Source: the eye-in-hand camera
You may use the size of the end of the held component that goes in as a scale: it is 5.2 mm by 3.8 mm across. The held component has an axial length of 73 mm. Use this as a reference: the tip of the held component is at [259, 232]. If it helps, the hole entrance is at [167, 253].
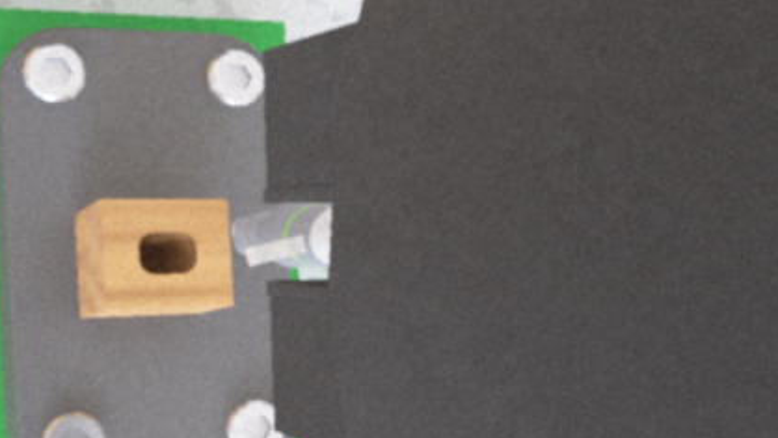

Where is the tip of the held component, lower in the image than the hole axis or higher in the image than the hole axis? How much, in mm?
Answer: higher, 0.3 mm
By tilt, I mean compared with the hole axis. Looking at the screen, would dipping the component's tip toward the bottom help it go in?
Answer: Yes
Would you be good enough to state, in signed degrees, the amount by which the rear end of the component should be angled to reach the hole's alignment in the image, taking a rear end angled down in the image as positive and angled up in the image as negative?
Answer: -6°
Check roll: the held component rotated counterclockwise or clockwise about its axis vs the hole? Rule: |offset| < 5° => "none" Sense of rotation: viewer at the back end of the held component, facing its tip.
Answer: counterclockwise
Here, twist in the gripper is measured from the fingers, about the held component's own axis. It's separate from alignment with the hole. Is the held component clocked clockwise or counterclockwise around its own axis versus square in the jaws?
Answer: counterclockwise
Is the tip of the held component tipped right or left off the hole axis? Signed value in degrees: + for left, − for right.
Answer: 0
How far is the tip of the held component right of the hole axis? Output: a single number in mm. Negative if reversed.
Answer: 3.8
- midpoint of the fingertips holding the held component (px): [423, 239]
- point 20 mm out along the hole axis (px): [213, 235]
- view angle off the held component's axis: 15°
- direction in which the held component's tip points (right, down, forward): [-0.52, -0.05, 0.85]
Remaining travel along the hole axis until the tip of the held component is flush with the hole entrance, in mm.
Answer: Hard to tell when looking along the axis: about 14 to 34 mm. A side view would settle it.
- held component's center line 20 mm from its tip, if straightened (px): [320, 211]
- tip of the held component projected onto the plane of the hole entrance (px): [205, 252]
